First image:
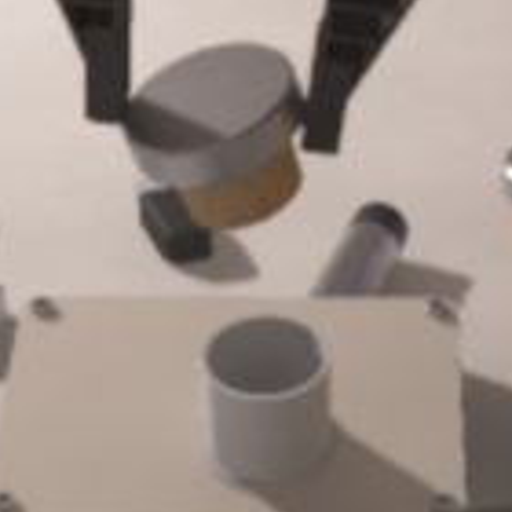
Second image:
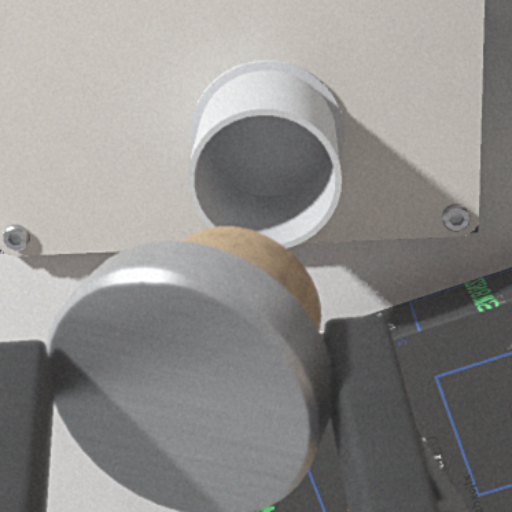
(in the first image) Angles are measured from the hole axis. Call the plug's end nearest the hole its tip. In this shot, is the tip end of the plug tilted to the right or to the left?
It's tilted to the right.
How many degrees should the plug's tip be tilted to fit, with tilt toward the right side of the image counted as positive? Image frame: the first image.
-17°
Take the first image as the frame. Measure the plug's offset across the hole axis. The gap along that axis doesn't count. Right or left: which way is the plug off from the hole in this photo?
It's off to the left.
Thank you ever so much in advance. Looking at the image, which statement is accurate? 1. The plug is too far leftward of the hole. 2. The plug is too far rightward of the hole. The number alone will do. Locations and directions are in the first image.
1
